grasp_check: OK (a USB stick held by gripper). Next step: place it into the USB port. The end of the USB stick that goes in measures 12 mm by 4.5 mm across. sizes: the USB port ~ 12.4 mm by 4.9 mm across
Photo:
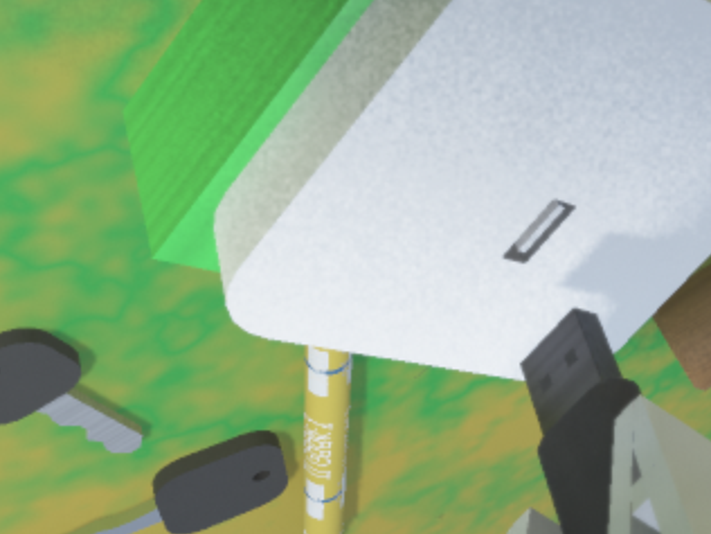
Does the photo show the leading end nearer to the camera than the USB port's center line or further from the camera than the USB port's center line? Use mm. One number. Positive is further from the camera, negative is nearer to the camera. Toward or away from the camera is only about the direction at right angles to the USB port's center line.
2.2
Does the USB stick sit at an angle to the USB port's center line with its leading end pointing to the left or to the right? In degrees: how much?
3° right
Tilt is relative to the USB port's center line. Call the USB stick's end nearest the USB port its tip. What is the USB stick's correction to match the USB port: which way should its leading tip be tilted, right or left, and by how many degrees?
Left, 3 degrees
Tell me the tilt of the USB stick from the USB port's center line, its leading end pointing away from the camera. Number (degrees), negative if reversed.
2
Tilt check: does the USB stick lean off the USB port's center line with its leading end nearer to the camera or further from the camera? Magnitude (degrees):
2° further
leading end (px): (557, 337)
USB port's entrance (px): (539, 232)
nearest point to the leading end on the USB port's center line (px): (579, 316)
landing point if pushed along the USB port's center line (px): (519, 252)
